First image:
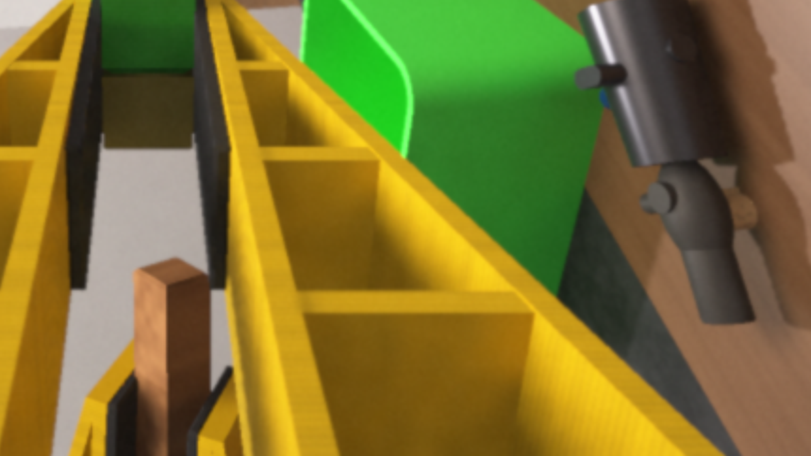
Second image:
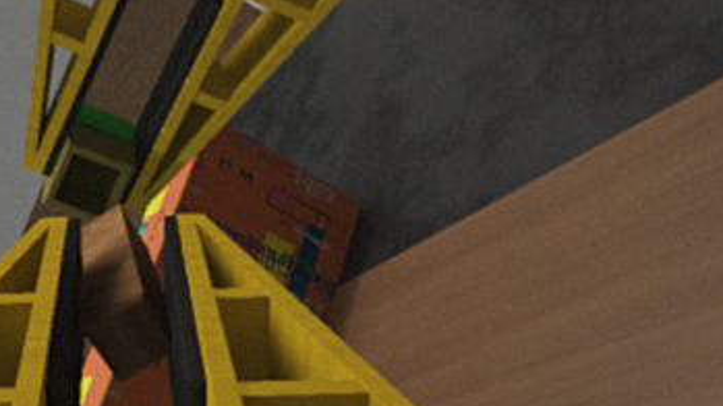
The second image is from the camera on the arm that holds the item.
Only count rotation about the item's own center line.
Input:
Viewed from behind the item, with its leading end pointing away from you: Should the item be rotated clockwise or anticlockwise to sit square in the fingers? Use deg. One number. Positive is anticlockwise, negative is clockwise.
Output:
-31
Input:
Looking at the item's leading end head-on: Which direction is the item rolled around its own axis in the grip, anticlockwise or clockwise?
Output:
clockwise
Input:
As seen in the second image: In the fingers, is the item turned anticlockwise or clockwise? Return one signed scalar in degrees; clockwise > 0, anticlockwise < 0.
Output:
-31
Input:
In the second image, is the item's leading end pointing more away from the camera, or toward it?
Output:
away
